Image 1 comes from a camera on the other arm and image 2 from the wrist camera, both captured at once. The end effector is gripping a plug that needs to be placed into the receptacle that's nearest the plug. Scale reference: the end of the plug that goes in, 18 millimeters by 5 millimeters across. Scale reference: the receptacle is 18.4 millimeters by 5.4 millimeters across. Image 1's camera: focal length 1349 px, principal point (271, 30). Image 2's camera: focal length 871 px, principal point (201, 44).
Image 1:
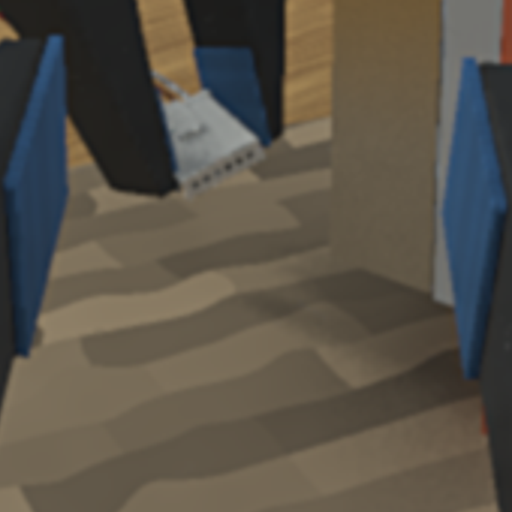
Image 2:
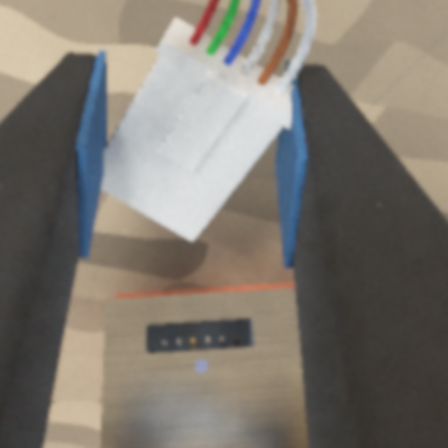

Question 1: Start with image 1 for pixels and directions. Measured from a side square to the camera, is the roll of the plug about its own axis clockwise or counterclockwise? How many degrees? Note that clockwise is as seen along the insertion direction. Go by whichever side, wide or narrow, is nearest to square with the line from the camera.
counterclockwise, 19°
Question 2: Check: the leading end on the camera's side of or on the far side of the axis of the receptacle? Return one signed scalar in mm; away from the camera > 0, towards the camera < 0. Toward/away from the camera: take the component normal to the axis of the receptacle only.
-4.1
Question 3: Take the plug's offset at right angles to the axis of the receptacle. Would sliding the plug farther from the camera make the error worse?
No
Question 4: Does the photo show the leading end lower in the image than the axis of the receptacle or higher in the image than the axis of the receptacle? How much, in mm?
lower, 6.5 mm
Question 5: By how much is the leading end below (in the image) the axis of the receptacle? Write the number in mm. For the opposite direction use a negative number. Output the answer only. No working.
+6.5
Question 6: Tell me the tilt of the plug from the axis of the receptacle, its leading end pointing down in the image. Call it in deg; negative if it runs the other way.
+13
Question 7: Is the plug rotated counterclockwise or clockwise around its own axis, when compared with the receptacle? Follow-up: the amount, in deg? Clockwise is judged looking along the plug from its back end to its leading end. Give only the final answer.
clockwise, 21°
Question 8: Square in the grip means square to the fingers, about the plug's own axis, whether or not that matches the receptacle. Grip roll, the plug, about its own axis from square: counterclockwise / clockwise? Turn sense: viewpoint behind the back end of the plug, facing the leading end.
clockwise
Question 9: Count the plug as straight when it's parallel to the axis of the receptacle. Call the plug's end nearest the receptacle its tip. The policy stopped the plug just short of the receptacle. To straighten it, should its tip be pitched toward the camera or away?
Its tip should be pitched away from the camera.
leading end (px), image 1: (222, 170)
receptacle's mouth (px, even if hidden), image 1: (383, 186)
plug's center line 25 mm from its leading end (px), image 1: (180, 127)
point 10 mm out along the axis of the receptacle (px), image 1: (339, 172)
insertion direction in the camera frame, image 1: [0.77, 0.19, -0.60]
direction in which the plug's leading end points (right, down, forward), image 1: [0.40, 0.28, -0.87]
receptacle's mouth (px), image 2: (200, 335)
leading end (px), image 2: (144, 200)
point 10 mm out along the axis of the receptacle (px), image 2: (197, 304)
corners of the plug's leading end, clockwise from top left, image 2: (97, 159), (202, 219), (192, 243), (84, 181)
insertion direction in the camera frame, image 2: [0.03, 0.73, 0.69]
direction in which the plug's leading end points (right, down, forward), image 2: [-0.43, 0.67, 0.61]
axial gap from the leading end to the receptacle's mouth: 33.8 mm
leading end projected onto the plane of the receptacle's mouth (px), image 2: (160, 318)
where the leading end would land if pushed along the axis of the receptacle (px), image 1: (361, 216)
